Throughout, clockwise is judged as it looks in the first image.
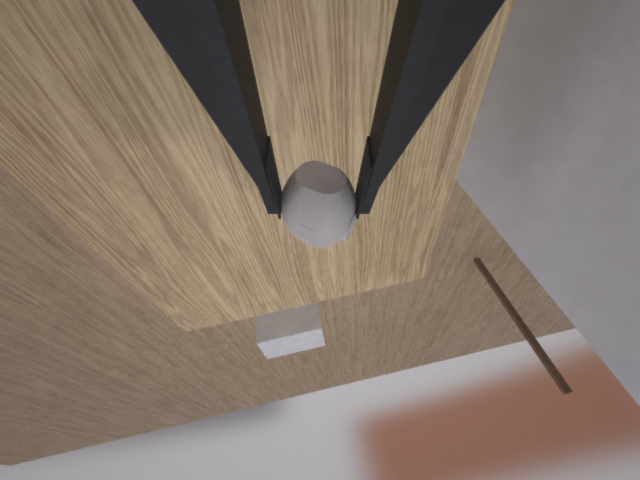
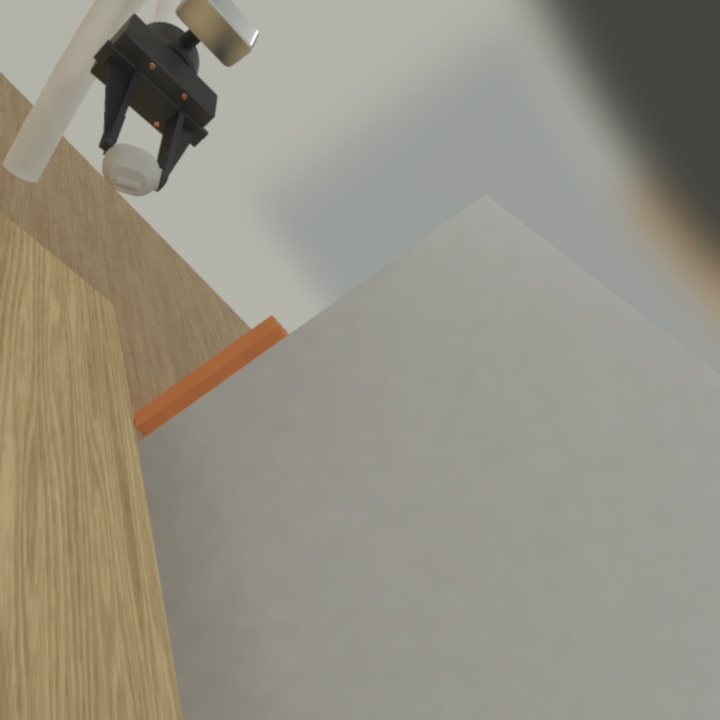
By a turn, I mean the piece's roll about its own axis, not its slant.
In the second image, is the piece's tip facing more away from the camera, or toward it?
Toward

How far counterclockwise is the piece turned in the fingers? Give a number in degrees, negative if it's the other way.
-25
